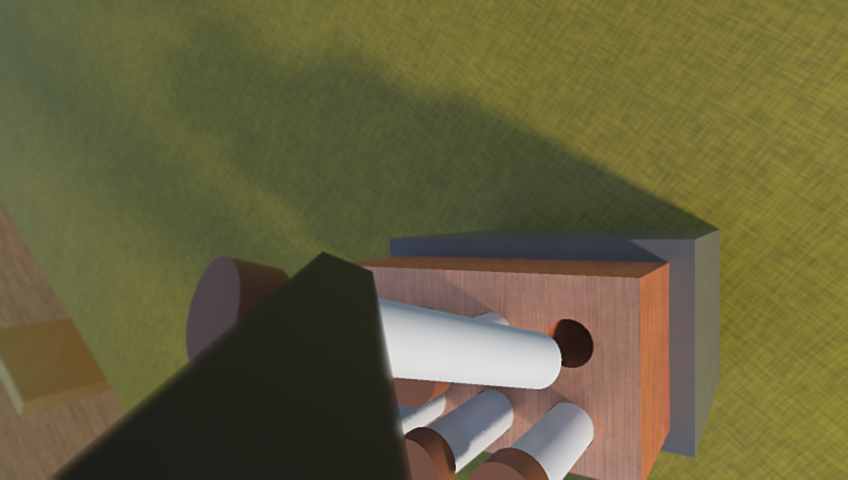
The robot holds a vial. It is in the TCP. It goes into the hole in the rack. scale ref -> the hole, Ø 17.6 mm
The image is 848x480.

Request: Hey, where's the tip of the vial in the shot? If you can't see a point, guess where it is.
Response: (538, 360)
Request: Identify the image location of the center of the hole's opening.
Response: (568, 343)
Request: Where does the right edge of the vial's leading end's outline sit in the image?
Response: (560, 364)
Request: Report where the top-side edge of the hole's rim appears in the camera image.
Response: (569, 318)
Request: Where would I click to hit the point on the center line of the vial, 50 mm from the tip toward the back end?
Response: (423, 343)
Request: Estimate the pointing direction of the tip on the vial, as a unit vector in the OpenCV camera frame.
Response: [0.70, 0.23, 0.67]
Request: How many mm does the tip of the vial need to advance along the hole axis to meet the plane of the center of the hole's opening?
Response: 31 mm
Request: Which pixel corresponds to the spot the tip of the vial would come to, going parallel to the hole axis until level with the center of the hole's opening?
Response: (570, 339)
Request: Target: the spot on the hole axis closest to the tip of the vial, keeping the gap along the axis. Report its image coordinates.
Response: (536, 364)
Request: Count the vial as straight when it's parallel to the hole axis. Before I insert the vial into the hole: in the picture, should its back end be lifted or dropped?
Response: Dropped
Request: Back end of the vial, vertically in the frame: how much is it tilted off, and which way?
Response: 16°, up
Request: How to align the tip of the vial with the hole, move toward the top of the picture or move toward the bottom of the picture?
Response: down
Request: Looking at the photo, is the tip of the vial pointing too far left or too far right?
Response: It's pointing too far right.
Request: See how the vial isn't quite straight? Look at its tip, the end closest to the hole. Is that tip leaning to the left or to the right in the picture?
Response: Right
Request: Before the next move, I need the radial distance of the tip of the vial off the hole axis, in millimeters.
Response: 2 mm
